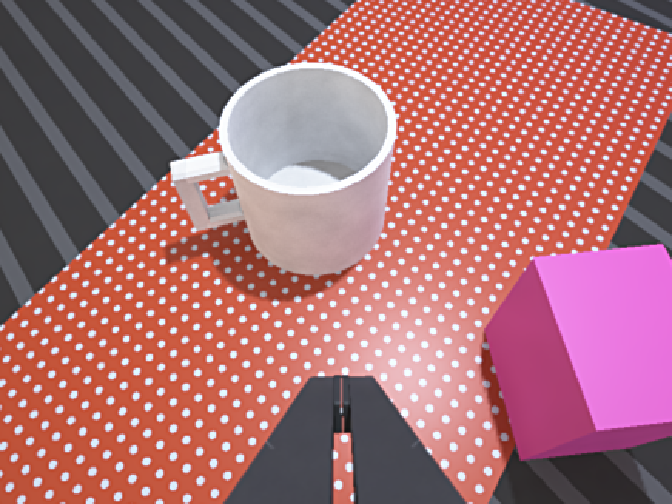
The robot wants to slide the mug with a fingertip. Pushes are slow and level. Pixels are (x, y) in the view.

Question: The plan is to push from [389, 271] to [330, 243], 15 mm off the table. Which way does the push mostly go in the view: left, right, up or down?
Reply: left

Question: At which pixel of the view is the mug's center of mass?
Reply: [303, 183]

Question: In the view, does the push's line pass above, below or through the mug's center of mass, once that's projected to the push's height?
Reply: Below it

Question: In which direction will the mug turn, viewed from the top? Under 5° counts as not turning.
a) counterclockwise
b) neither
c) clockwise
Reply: c
